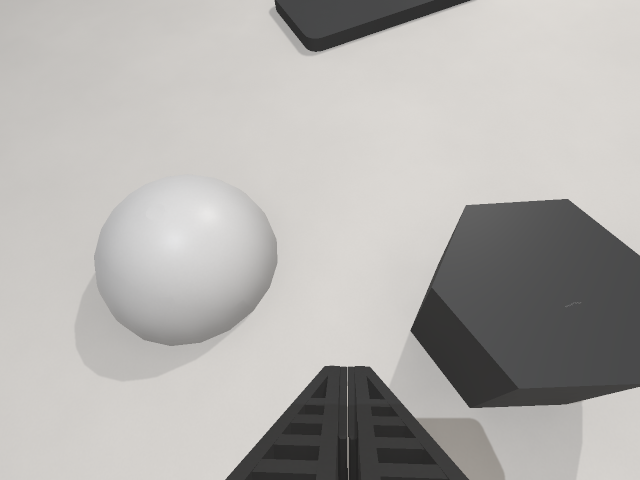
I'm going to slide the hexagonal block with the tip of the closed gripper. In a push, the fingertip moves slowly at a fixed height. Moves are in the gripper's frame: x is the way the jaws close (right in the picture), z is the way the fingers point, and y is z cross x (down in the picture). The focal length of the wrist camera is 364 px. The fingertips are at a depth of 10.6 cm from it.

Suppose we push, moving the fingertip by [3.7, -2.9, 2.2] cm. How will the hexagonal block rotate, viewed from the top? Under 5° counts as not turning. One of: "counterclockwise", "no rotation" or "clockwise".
clockwise
